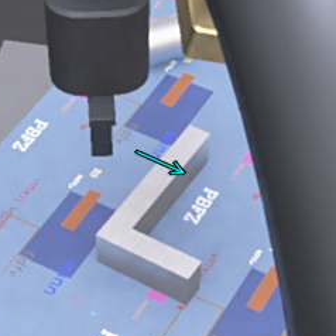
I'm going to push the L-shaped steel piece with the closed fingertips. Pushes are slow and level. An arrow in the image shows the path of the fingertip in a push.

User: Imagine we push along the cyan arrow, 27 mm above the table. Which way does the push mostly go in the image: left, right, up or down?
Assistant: right

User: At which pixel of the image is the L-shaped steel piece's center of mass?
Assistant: (156, 217)

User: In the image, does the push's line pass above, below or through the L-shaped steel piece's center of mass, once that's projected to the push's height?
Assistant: Above it

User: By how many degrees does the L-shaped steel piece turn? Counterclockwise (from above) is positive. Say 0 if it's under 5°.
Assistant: -22
